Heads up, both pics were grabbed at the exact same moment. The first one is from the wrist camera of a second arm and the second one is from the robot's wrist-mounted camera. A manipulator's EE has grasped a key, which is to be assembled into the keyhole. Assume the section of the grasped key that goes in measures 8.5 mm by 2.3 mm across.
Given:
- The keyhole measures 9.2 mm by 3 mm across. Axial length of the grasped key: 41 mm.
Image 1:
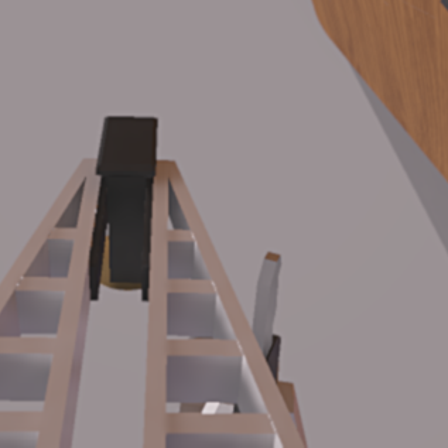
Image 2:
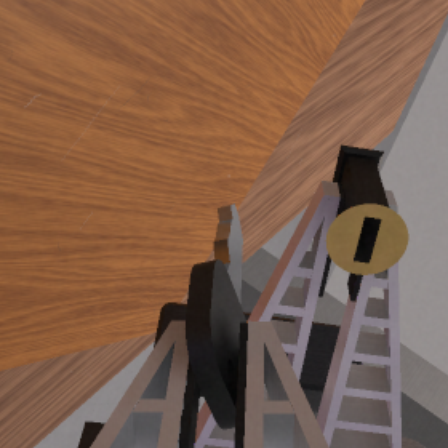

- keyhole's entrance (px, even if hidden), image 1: x=129, y=259
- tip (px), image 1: x=272, y=256
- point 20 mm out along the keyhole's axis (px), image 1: x=129, y=342
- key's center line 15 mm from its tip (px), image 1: x=264, y=327
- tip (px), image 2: x=230, y=210
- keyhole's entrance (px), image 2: x=367, y=240
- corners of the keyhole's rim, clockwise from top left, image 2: x=364, y=216, x=381, y=218, x=369, y=263, x=353, y=261
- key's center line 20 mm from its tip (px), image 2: x=225, y=291
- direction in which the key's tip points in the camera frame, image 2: [0.00, -0.63, 0.77]
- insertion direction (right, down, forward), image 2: [0.00, -0.51, 0.86]
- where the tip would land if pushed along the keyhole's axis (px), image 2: x=230, y=206
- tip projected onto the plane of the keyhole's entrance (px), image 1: x=273, y=250
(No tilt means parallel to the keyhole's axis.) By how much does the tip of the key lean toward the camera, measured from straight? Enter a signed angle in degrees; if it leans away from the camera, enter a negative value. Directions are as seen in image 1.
-8.5°
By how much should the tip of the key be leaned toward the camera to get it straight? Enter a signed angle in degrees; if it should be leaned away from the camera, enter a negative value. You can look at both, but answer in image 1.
8.5°
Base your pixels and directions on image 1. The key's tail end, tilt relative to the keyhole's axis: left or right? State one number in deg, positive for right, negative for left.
-0.7
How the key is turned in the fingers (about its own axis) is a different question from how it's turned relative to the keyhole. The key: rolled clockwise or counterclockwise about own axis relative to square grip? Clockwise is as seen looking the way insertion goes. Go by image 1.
counterclockwise
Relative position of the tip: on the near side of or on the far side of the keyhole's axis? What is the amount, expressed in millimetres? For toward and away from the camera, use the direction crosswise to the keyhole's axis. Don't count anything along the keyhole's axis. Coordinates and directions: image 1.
4.7 mm to the far side
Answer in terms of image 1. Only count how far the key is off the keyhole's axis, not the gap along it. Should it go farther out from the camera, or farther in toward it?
Farther in toward the camera, 4.7 mm.
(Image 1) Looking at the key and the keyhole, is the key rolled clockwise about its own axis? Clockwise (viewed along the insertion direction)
no
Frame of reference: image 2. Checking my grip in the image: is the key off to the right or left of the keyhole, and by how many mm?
Left, 23.2 mm
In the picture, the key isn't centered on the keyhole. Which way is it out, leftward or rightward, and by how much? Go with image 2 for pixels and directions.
Leftward, 23.2 mm
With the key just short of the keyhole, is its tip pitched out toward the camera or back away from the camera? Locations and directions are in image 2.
Out toward the camera
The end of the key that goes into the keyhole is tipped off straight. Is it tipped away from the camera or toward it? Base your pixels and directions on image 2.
toward
